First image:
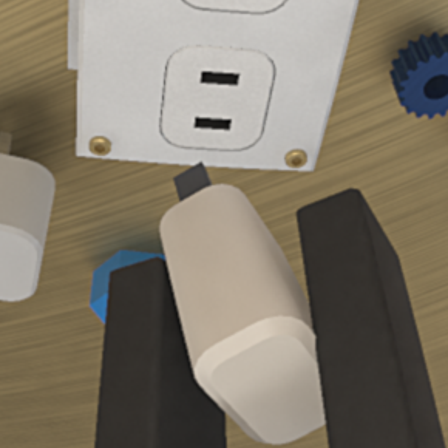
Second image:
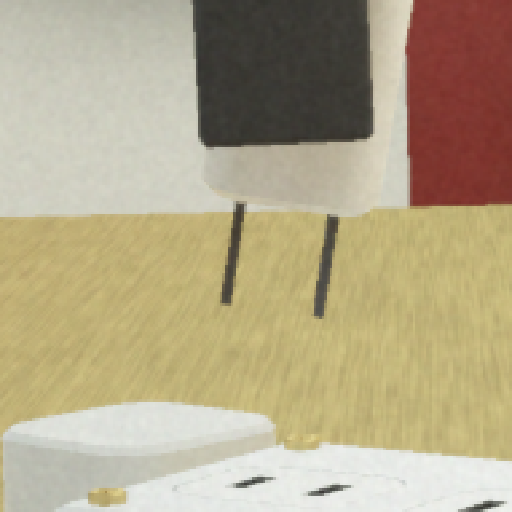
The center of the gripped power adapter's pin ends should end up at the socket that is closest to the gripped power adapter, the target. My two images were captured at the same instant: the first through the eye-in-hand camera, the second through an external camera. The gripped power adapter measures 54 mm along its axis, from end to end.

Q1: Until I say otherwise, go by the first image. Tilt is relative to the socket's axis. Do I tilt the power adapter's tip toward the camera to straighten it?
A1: Yes.

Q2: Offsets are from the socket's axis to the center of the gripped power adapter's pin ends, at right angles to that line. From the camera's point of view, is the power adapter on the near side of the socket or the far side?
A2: The far side.

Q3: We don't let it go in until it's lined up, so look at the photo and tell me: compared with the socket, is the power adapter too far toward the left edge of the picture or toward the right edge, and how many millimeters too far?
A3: Toward the left edge, 3.1 mm

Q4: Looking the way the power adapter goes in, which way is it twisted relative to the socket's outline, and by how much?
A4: Counterclockwise, 34°

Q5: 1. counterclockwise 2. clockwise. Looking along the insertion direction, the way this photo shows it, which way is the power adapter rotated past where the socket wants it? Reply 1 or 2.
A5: 1

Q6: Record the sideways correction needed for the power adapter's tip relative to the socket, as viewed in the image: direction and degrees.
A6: Right, 10°

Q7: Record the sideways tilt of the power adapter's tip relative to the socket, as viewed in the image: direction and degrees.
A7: Left, 10°
